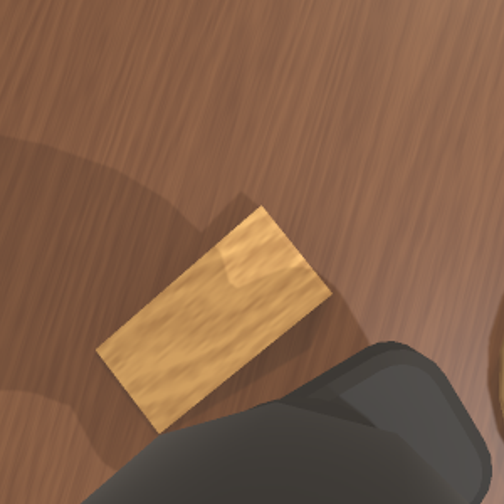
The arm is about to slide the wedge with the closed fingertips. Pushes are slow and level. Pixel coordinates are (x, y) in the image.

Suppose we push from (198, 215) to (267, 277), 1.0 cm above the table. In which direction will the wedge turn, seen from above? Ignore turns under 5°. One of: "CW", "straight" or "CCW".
CW
